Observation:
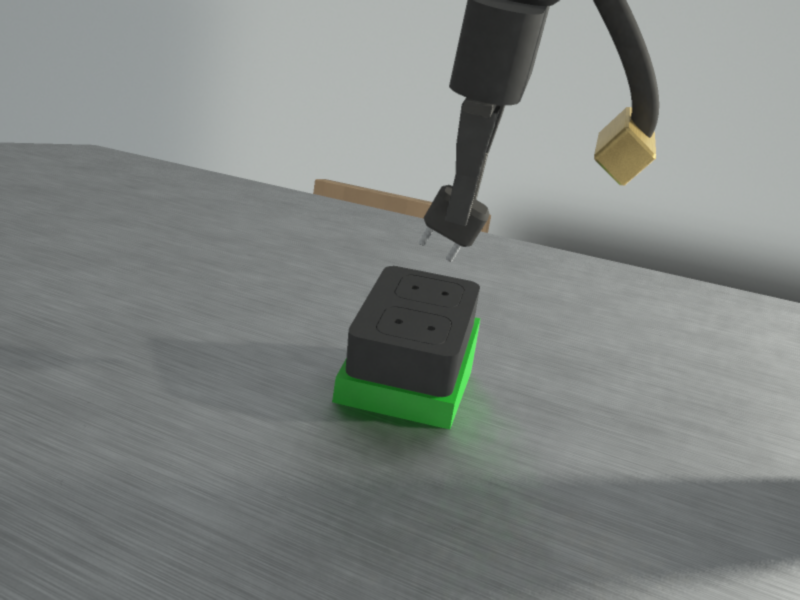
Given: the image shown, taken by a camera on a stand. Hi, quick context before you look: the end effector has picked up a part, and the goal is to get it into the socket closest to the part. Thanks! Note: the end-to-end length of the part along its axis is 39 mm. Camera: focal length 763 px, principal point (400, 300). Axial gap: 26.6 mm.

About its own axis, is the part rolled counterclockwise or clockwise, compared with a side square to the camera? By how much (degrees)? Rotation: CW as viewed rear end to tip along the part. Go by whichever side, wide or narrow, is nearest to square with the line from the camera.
counterclockwise, 2 degrees
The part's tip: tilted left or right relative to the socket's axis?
left
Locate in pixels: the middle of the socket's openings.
(429, 290)
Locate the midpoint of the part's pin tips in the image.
(434, 252)
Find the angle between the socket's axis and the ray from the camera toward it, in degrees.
61 degrees
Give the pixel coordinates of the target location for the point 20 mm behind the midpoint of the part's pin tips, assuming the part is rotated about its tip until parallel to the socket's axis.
(439, 221)
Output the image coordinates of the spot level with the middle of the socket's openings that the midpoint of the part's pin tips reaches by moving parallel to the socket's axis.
(429, 290)
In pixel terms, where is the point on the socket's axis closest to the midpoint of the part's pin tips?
(434, 252)
